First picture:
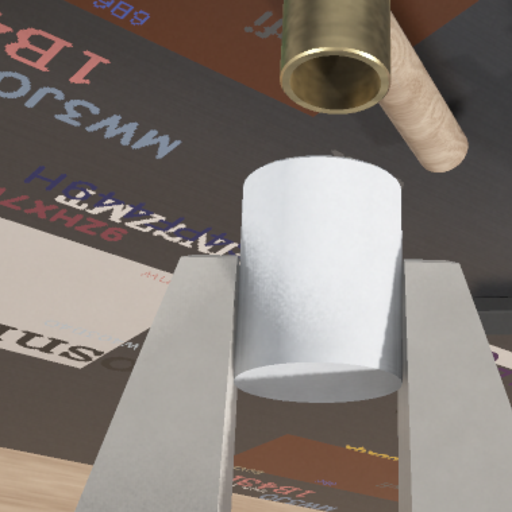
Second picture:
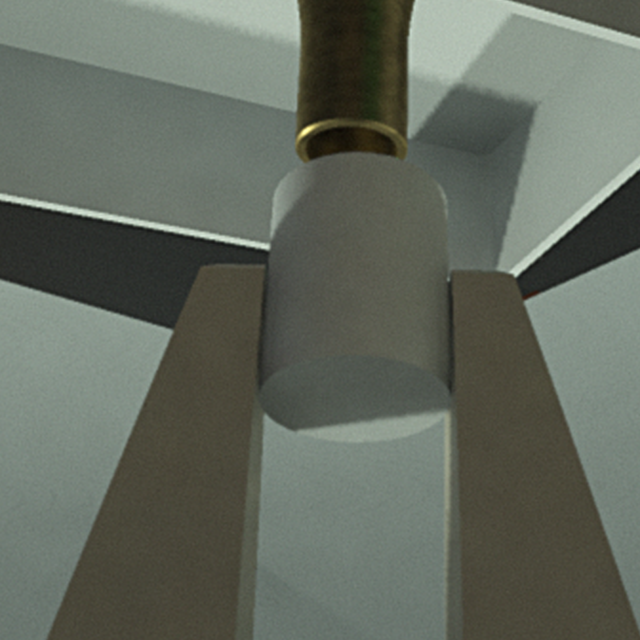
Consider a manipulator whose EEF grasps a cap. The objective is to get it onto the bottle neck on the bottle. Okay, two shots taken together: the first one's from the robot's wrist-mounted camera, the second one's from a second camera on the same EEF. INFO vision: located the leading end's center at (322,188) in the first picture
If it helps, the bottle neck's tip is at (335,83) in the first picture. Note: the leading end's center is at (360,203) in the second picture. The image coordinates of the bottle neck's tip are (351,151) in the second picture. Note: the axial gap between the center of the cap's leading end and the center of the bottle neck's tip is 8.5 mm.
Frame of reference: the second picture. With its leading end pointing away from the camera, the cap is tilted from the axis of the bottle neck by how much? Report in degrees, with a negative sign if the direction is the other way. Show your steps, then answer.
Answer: Leading end at (360,203)
10 mm back along its center line: (358,301)
If it were straight, that would be at (358,308)
The difference has a component of 5.9 px toward the camera
At about 5.03 px/mm, that's 5.9 / 5.03 = 1.2 mm
Its back end leans asin(1.2 / 10) = 7° that way, so its leading end points away from the camera
Answer: +7

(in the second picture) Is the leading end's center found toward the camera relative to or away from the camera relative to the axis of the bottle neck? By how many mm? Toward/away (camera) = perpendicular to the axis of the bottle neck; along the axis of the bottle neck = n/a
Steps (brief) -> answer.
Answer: The second picture: leading end at (360,203), bottle neck at (351,151)
The first picture: leading end at (322,188), bottle neck at (335,83)
Let g be the gap along the axis, d the offset away from the second picture's camera, and s the offset to the right in the second picture
s ≈ 0.9 mm
In the second picture it looks 4.5 mm out along the axis: 0.85 g + 0.53 d = 4.5
In the first picture it looks 9.9 mm out along the axis: 0.81 g - 0.59 d - 0.01 s = 9.9
Solving: g = 8.5 mm, d = -5.1 mm
Answer: toward, 5.1 mm

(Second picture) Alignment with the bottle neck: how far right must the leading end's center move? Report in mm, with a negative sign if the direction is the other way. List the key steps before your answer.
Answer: Leading end at (360,203), bottle neck at (351,151)
Gap along the axis ≈ 8.5 mm
Pushed straight on, it lands at (362,121)
Its miss has a component of 10.3 px right
Scale that way ≈ 10.94 px/mm
Offset = 10.3 / 10.94 = 0.9 mm
Answer: -0.9

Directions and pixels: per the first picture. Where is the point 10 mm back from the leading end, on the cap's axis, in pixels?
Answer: (320,287)

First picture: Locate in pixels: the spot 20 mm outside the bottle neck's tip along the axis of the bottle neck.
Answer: (332,271)

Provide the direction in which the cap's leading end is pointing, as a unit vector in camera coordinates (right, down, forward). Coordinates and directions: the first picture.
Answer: [-0.01, -0.93, 0.36]

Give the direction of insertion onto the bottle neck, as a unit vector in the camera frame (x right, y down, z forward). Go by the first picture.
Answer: [-0.01, -0.88, 0.47]

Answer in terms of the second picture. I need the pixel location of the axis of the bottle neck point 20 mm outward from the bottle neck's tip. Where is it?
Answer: (345,348)

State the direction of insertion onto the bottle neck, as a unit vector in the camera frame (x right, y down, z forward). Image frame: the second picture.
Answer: [-0.01, -0.89, 0.46]

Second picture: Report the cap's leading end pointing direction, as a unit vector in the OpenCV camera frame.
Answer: [-0.02, -0.83, 0.56]

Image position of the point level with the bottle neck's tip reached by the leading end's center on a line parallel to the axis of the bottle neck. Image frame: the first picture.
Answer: (324,114)
